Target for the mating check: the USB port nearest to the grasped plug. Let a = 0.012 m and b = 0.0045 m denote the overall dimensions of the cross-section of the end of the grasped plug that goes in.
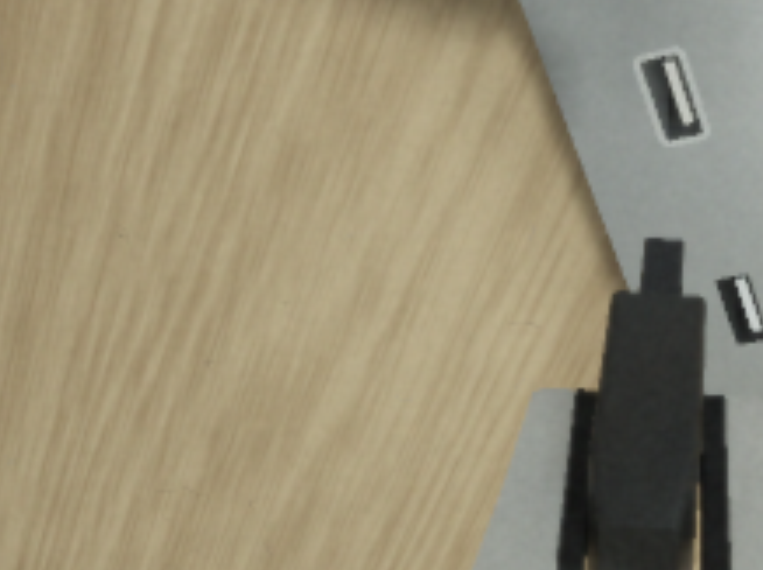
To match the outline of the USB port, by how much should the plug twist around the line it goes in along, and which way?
Anticlockwise, 18°.

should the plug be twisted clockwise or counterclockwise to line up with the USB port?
counterclockwise

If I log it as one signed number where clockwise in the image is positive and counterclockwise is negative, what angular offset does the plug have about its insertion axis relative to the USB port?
18°

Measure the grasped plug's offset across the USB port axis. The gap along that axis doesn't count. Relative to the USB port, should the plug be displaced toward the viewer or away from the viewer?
Toward the viewer
